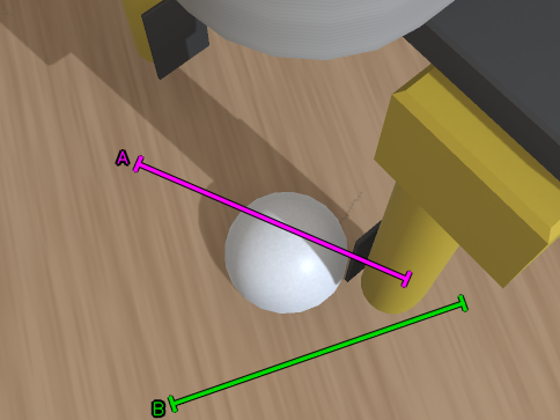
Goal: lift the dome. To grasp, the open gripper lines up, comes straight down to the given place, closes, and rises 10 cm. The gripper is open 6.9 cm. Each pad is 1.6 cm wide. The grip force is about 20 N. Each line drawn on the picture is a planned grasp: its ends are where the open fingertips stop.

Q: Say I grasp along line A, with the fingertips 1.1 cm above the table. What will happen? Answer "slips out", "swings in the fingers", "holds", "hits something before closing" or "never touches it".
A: slips out
